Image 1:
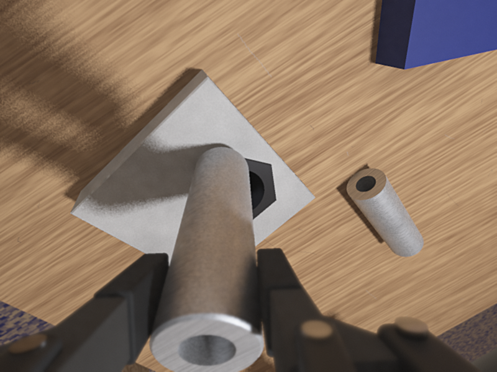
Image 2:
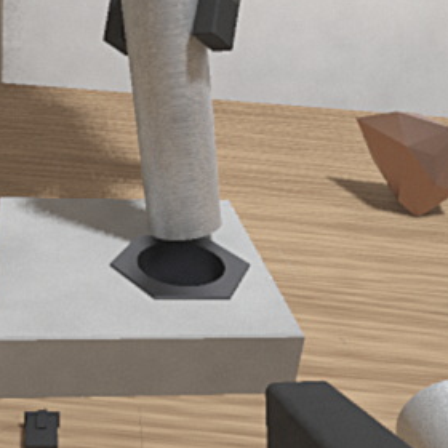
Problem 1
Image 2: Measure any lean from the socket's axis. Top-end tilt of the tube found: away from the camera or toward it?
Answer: The top end is tilted 5° away from the camera.

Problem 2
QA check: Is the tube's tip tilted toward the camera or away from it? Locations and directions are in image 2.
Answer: The tip is tilted 5° toward the camera.

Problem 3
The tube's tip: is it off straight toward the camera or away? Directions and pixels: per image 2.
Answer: Toward, by 5°.

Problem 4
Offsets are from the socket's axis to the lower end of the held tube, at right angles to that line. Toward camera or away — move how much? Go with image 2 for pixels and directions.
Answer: 24 mm toward the camera.

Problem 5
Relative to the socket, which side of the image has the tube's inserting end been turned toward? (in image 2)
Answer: Right
